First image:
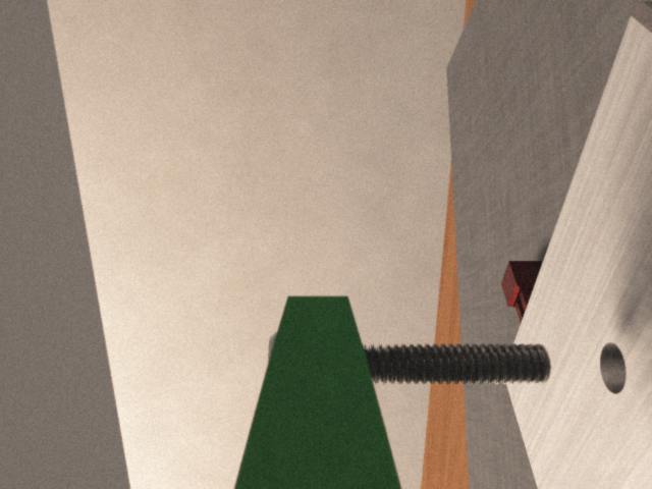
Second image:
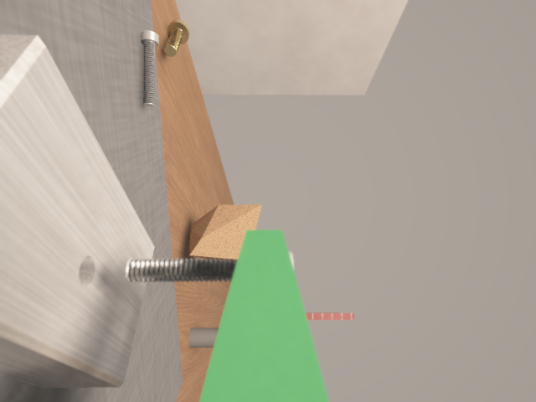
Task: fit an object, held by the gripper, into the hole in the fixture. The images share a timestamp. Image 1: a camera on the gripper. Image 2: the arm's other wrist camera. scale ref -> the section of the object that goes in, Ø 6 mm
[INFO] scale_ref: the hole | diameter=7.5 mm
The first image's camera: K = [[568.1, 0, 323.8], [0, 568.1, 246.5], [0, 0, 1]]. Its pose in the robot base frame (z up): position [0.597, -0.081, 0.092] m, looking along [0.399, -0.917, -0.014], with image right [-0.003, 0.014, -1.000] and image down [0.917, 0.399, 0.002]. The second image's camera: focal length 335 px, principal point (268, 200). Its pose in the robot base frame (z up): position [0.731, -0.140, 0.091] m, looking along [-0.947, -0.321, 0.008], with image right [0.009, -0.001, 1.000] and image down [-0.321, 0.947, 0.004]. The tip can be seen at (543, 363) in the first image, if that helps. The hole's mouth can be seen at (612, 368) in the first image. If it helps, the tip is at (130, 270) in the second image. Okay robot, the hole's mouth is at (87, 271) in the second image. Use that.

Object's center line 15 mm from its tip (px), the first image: (441, 363)
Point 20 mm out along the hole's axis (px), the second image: (168, 271)
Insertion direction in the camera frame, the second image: [-1.00, 0.00, -0.01]
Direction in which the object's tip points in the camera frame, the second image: [-1.00, 0.00, -0.01]
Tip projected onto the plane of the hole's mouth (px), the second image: (88, 270)
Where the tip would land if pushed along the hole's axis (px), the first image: (612, 363)
